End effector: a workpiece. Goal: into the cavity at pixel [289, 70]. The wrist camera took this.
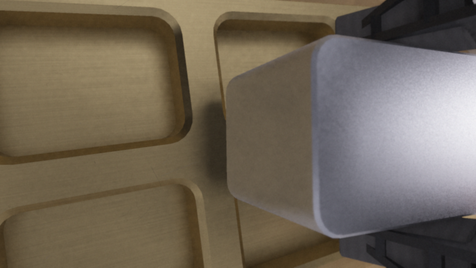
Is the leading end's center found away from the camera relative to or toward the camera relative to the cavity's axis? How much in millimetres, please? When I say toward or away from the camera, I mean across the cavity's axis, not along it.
11.1 mm toward
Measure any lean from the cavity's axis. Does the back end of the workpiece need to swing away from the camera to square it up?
Yes
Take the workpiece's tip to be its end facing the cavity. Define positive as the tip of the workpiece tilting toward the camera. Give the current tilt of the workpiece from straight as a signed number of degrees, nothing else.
-2
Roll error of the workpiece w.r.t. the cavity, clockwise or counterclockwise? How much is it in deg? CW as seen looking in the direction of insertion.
6 degrees clockwise
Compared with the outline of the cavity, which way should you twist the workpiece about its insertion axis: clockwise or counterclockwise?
Twist it counterclockwise.
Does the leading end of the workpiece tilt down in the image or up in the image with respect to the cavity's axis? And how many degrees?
1 degree up
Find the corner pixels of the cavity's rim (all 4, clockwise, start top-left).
(216, 16), (337, 21), (349, 115), (230, 129)
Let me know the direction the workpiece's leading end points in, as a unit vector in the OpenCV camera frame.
[-0.40, 0.02, 0.92]
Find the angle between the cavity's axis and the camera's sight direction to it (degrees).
37
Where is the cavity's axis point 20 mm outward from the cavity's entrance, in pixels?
(325, 56)
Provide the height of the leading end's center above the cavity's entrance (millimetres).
13.1
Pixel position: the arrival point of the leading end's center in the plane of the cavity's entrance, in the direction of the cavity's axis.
(278, 137)
